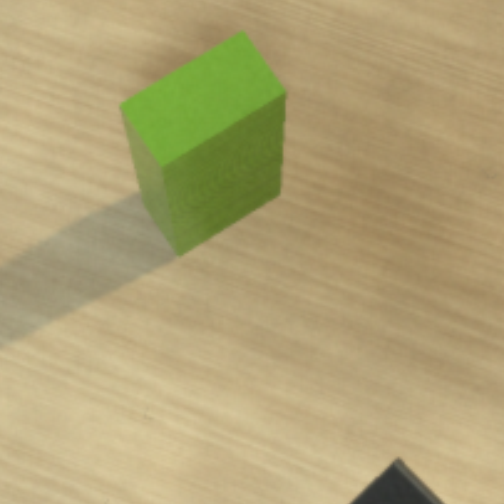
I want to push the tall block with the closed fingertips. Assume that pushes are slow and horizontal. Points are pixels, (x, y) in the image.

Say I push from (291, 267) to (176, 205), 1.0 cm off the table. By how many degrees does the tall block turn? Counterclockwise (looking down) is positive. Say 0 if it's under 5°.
-44
